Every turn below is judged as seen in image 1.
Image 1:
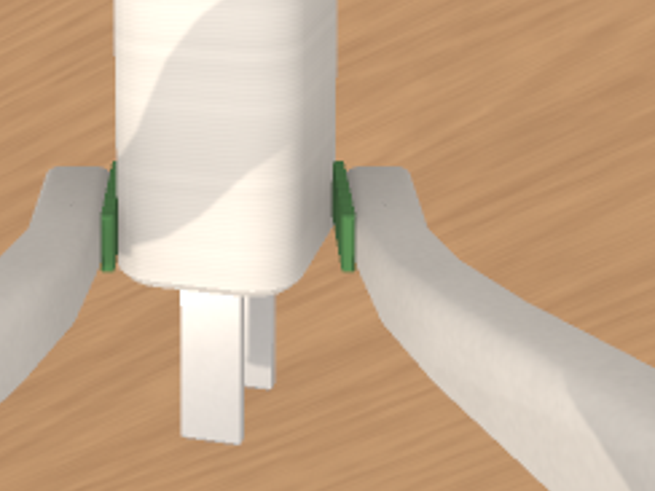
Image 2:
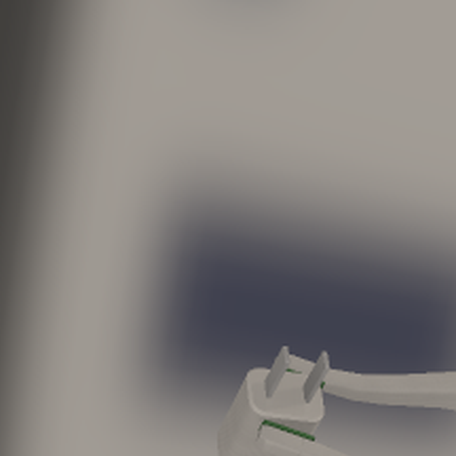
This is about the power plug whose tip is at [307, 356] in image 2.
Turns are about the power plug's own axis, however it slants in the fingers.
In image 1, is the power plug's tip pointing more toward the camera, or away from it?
away

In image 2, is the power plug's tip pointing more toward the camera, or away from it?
toward

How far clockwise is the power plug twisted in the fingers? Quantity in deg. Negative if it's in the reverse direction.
+16
